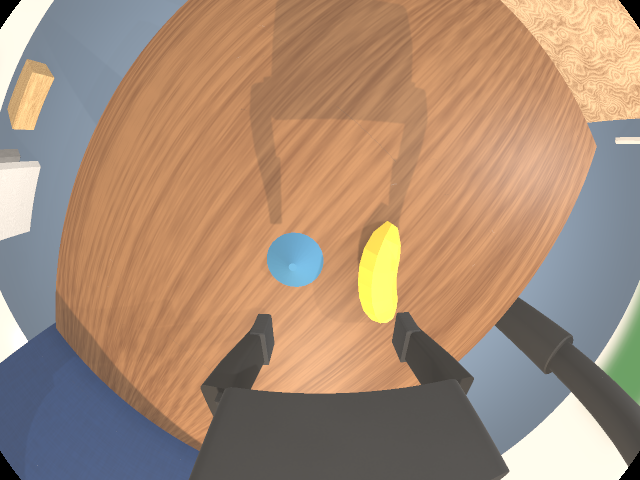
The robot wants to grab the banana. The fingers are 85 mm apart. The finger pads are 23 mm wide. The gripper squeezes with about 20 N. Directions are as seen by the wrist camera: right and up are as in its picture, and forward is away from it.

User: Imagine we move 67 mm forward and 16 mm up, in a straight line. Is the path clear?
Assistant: No.

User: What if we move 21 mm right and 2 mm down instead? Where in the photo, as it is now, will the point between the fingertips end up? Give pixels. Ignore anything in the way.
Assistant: (364, 332)

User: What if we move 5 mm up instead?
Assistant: (334, 324)
